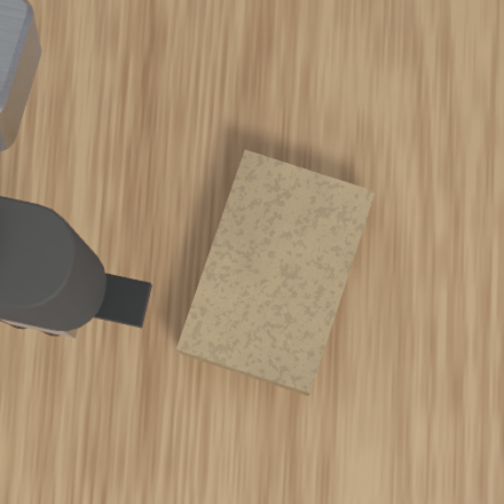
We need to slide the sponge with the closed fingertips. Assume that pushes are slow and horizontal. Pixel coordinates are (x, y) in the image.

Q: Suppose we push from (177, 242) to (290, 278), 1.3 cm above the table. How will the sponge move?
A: It slides along with almost no turn.
